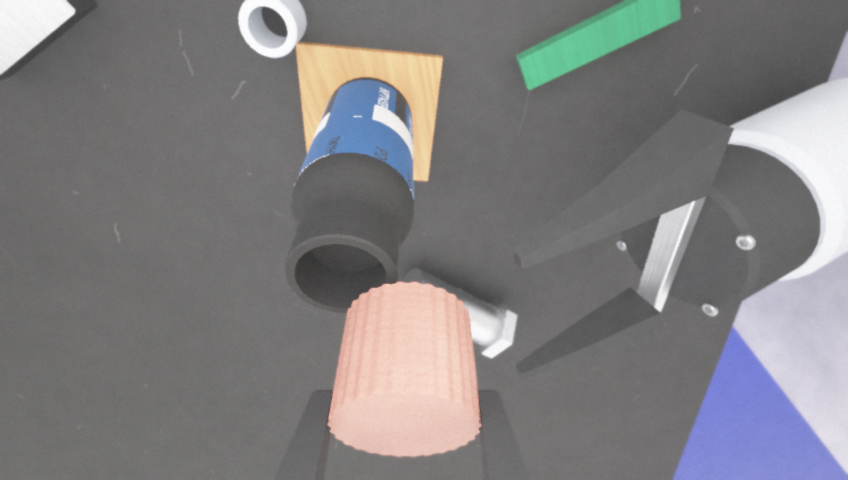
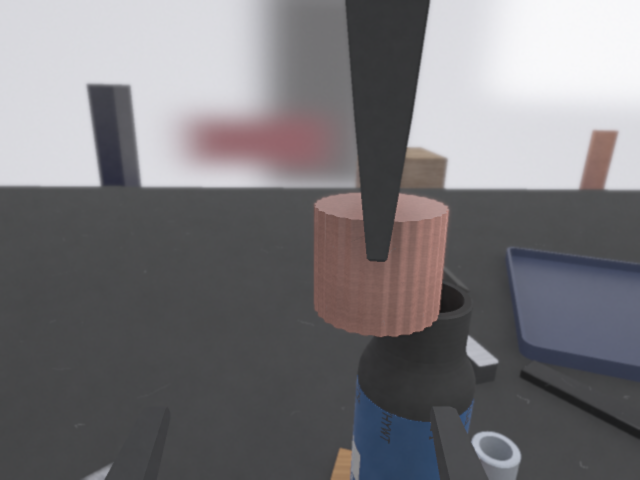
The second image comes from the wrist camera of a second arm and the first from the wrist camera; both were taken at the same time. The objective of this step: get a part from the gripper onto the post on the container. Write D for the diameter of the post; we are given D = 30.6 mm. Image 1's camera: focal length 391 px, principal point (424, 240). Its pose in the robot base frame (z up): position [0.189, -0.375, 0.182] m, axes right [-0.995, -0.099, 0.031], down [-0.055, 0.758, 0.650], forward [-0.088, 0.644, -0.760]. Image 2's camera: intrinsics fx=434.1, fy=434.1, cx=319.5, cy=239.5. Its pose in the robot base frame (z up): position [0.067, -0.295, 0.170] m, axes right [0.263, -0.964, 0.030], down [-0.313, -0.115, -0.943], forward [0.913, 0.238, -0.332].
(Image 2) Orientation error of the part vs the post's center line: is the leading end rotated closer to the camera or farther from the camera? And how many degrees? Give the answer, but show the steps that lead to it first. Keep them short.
Leading end at (375, 305)
10 mm back along its center line: (376, 273)
If it were straight, that would be at (377, 274)
The difference has a component of 0.4 px farther from the camera
At about 1.4 px/mm, that's 0.4 / 1.4 = 0.3 mm
Its tail end leans asin(0.3 / 10) = 2° that way, so its leading end points closer to the camera
=> 2° closer
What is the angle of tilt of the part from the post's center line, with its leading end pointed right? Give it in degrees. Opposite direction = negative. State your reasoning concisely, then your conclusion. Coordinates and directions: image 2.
Leading end at (375, 305)
10 mm back along its center line: (376, 273)
If it were straight, that would be at (377, 274)
The difference has a component of 1.1 px left
At about 3.52 px/mm, that's 1.1 / 3.52 = 0.3 mm
Its tail end leans asin(0.3 / 10) = 2° that way, so its leading end points right
=> 2
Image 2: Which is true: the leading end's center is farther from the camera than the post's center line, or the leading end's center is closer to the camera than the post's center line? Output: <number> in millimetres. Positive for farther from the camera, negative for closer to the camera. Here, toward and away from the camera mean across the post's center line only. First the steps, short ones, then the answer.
Image 2: leading end at (375, 305), post at (424, 294)
Image 1: leading end at (408, 322), post at (341, 278)
Let g be the gap along the axis, d the offset away from image 2's camera, and s the offset to the right in image 2
s ≈ -14.6 mm
In image 2 it looks -5.2 mm out along the axis: 0.9 g + 0.43 d + 0.02 s = -5.2
In image 1 it looks 21.2 mm across the axis (right is positive): -0.98 d - 0.2 s = 21.2
Solving: g = 3.5 mm, d = -18.7 mm
=> -18.7
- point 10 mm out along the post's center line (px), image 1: (336, 307)
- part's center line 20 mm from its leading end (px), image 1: (406, 387)
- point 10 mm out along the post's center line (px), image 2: (428, 266)
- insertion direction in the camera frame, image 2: [-0.03, 0.94, 0.33]
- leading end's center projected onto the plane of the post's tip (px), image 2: (374, 315)
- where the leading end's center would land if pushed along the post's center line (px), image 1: (408, 313)
